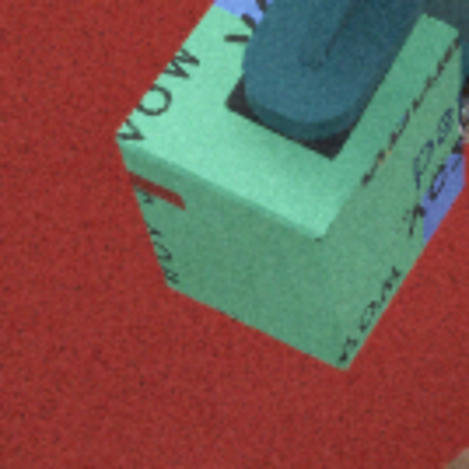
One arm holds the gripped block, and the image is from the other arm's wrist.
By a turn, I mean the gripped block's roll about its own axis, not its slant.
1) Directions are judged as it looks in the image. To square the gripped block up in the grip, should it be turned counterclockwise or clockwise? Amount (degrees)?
6° clockwise
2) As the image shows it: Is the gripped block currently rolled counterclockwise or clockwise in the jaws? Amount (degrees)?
6° counterclockwise
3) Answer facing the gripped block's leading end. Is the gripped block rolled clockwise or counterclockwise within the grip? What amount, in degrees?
6° counterclockwise
